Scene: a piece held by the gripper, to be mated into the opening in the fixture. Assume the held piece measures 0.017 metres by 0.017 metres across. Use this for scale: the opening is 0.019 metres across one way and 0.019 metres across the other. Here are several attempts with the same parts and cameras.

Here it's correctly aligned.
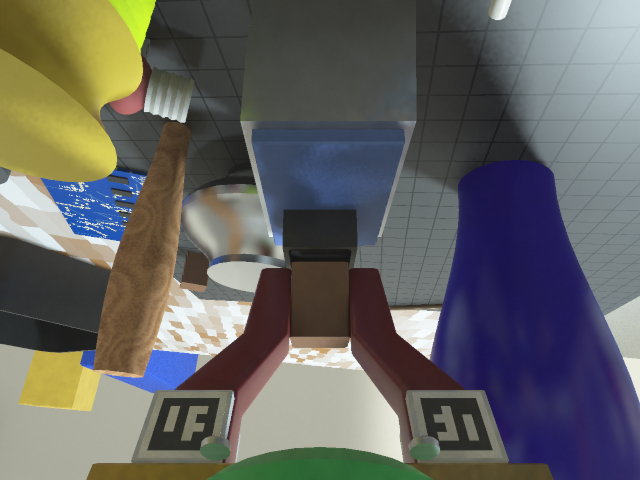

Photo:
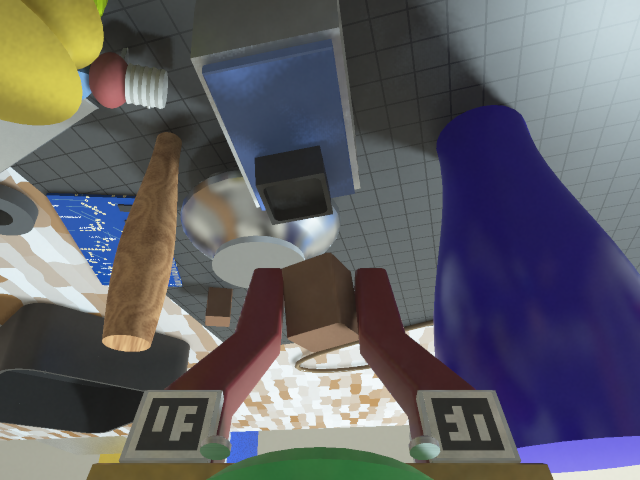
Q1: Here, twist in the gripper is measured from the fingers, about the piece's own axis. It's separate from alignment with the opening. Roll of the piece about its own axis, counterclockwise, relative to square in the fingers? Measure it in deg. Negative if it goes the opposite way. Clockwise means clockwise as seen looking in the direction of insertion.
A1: +26

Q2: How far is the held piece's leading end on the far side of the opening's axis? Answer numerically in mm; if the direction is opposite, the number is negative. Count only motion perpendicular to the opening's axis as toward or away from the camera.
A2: +4

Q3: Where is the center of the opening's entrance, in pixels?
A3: (296, 200)

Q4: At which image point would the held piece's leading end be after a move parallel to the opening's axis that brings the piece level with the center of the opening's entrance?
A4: (309, 207)

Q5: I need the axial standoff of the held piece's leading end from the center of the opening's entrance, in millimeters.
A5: 26 mm

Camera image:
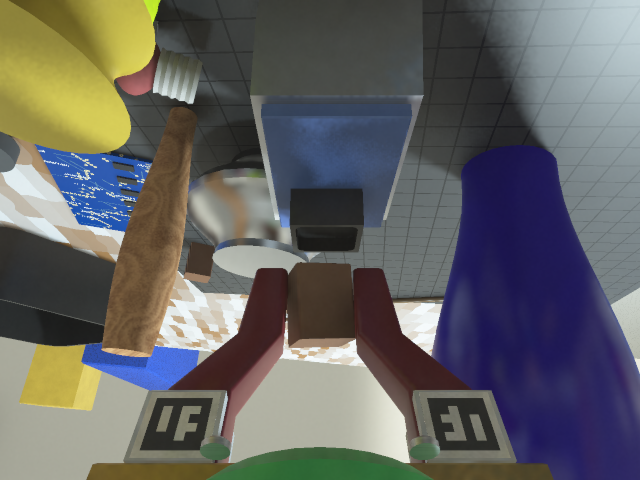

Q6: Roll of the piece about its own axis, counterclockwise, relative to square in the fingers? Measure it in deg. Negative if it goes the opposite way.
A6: -15

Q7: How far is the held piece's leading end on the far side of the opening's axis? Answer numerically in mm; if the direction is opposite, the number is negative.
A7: +1

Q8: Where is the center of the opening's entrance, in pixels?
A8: (326, 239)

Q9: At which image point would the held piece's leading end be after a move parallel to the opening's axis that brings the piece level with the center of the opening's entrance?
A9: (317, 240)

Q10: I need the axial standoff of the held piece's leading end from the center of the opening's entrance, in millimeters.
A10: 10 mm

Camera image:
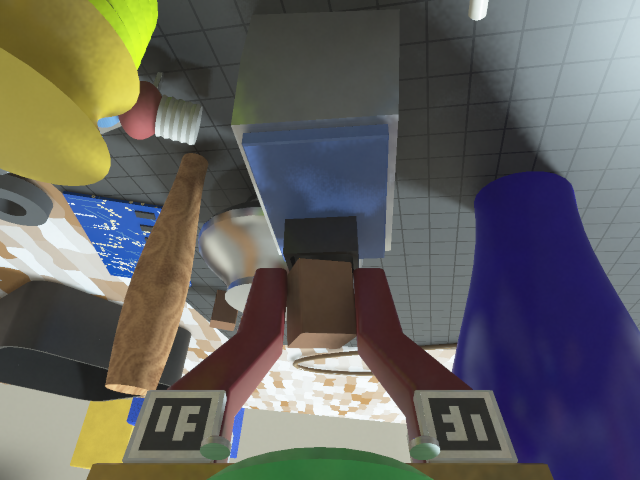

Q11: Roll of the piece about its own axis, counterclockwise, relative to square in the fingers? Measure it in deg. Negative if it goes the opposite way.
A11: -18

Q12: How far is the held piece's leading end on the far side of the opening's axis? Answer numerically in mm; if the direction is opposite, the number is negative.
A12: -1

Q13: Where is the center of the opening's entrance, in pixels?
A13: (323, 269)

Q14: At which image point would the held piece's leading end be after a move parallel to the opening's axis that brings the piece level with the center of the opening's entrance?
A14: (317, 267)

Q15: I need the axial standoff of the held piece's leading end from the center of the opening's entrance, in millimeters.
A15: 1 mm

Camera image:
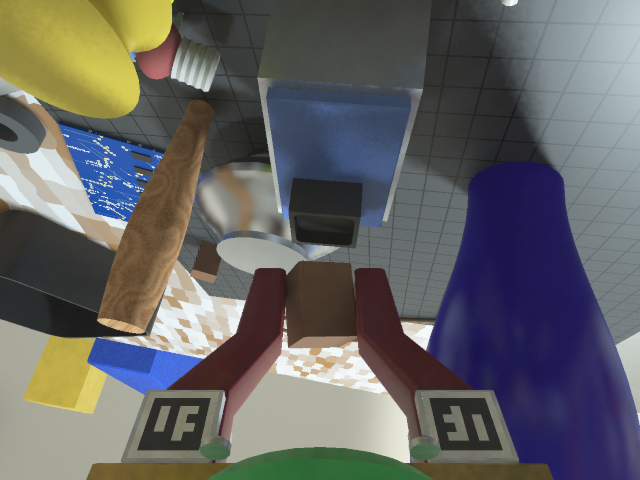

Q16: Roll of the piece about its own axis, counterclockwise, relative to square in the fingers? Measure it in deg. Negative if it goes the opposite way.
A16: -20

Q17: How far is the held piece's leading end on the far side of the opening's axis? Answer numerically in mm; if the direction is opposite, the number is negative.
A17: 0

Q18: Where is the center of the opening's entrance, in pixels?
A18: (324, 231)

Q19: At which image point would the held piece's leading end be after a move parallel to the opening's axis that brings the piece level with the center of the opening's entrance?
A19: (320, 230)

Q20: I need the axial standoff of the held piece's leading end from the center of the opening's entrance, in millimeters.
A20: 14 mm

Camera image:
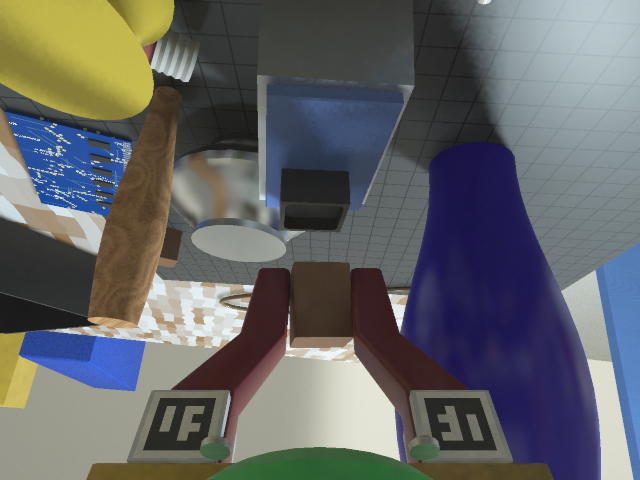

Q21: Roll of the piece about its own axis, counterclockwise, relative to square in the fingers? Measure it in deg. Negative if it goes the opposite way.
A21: -9

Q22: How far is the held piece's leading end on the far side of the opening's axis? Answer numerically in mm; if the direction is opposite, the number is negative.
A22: -5

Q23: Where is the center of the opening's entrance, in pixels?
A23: (312, 218)

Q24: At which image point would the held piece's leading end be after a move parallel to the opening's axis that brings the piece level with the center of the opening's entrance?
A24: (317, 211)

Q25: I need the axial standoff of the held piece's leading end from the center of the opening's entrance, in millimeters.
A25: 21 mm
